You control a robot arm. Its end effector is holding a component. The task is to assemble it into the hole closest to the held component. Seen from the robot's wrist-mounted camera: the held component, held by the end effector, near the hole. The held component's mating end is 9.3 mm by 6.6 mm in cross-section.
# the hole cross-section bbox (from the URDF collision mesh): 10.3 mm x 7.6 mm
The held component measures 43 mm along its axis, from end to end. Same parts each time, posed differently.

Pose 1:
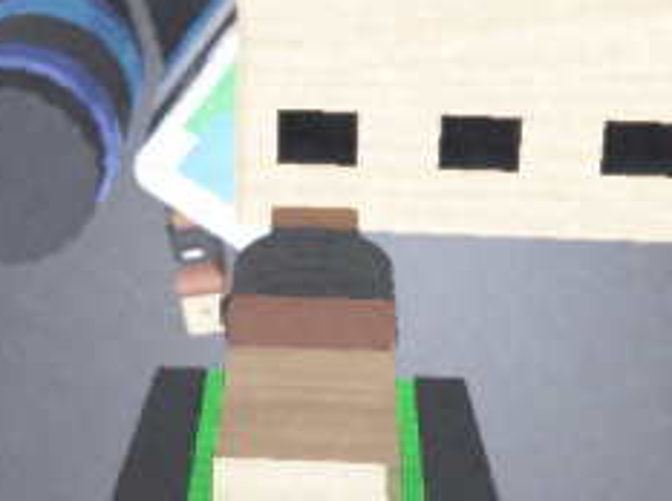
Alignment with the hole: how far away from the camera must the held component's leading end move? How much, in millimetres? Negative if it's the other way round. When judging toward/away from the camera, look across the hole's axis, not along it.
0
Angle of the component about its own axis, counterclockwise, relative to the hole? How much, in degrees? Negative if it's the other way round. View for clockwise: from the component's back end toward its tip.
0.0
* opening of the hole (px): (317, 137)

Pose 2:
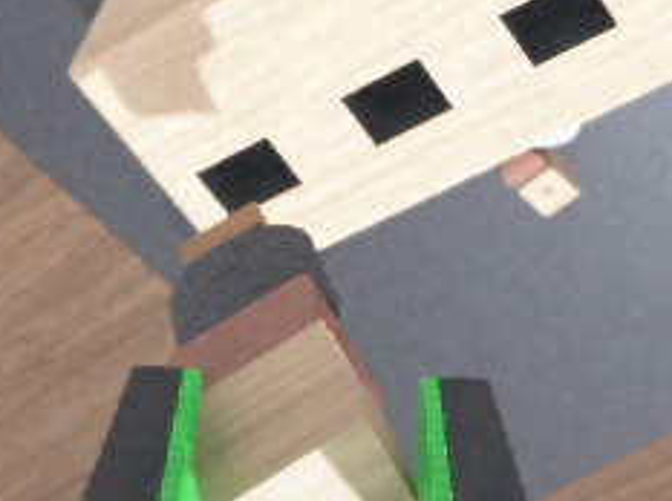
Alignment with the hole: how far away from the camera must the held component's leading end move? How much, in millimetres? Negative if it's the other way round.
0
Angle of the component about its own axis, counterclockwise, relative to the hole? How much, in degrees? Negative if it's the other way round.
-7.0
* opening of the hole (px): (248, 178)

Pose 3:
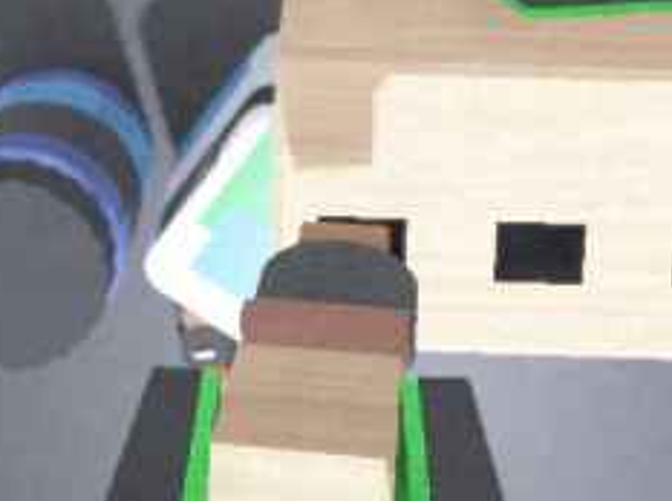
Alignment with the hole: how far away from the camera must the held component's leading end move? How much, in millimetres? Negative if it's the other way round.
+4
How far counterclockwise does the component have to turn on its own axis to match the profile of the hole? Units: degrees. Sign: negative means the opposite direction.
+0.3
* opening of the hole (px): (361, 247)

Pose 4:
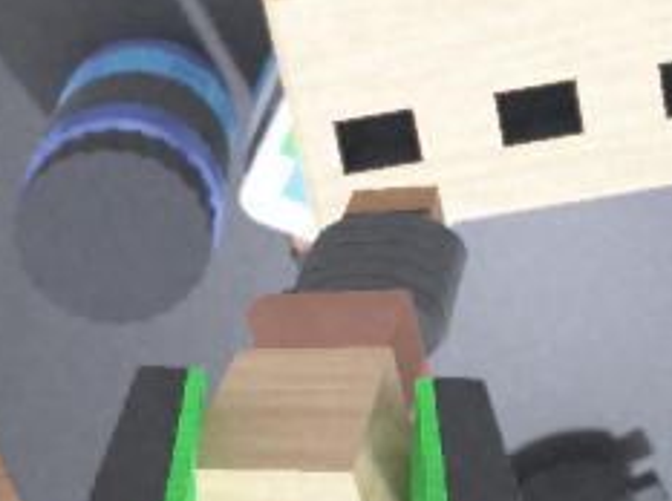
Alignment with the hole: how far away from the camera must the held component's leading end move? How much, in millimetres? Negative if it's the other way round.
+3
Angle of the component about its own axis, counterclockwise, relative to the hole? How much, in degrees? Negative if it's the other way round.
+1.8
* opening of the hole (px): (378, 141)

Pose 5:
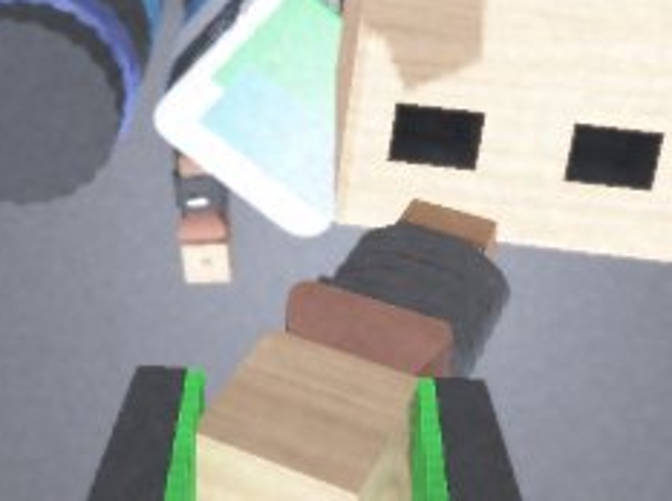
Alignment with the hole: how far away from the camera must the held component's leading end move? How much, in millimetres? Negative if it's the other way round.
-5
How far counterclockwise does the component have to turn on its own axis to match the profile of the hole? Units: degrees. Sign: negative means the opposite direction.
-4.4
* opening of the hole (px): (436, 136)

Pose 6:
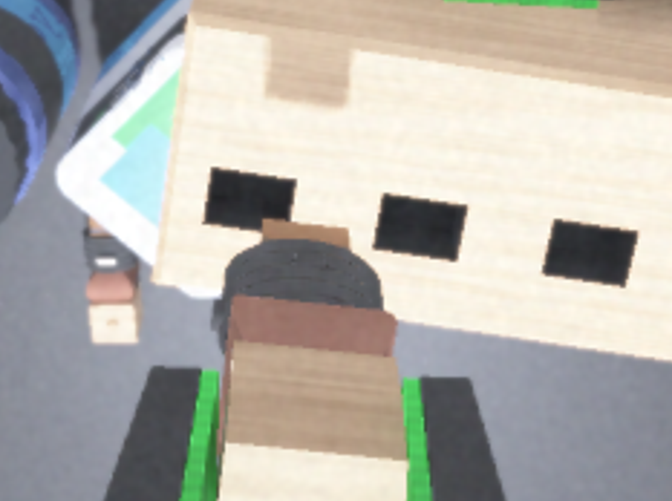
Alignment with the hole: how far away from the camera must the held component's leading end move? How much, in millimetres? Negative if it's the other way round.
+2
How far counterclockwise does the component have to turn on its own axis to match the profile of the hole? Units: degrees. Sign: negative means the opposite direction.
-1.7
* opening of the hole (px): (249, 201)

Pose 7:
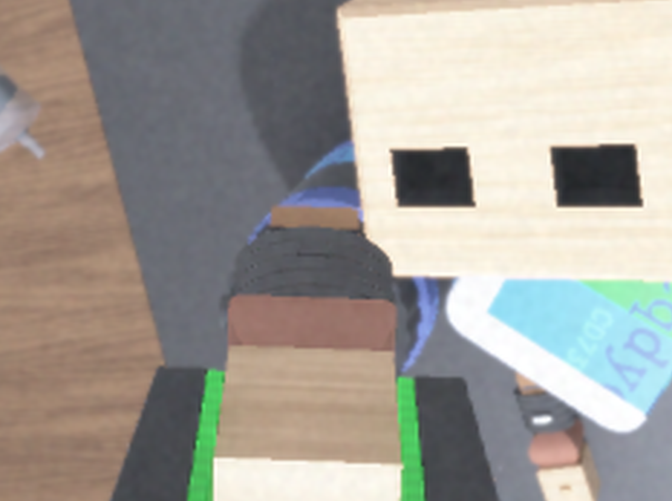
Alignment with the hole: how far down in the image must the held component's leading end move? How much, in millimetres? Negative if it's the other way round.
+2
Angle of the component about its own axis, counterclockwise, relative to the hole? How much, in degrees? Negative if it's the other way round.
-10.8
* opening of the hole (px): (432, 177)

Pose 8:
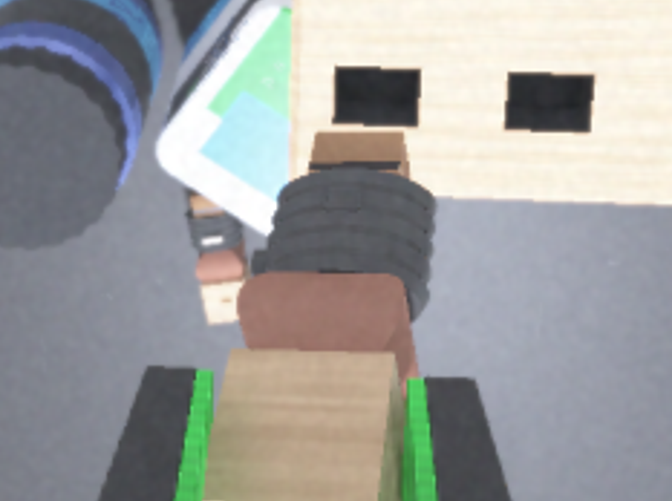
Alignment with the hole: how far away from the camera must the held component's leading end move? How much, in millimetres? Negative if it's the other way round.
+2
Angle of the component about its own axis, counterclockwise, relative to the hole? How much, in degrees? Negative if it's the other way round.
+9.1
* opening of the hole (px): (376, 96)
